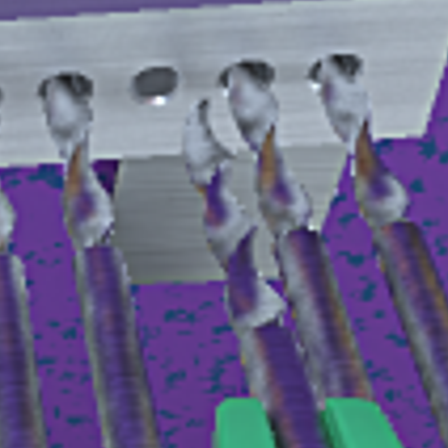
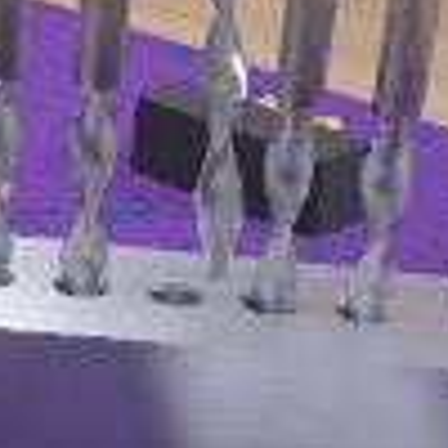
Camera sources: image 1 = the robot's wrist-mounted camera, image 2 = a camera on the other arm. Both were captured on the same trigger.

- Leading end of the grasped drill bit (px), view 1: [196, 116]
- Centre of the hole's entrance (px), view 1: [156, 85]
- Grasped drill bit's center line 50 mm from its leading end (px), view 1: [290, 416]
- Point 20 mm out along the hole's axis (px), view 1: [192, 230]
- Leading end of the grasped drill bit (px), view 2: [217, 279]
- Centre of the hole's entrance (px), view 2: [175, 294]
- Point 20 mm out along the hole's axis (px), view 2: [195, 116]
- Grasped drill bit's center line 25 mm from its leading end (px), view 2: [223, 39]
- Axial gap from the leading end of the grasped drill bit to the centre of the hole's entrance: 3.1 mm
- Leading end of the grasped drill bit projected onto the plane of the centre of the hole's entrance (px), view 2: [214, 306]
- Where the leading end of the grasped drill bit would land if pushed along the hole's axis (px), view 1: [190, 96]
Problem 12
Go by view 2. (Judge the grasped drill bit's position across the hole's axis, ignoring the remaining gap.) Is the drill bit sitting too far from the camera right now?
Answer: No
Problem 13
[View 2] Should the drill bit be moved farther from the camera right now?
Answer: Yes
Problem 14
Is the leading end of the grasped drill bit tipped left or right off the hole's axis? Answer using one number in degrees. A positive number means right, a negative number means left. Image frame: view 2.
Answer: 5
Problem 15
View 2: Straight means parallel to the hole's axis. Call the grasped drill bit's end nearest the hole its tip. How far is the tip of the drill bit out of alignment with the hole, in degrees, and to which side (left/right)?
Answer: 5 degrees, right
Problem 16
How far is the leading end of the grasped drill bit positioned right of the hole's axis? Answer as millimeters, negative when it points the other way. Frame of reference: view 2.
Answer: 4.3
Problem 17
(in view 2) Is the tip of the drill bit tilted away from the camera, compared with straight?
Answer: No
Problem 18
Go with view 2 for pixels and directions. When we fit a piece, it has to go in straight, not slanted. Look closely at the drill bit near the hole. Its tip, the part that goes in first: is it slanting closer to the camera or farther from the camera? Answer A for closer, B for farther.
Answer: A
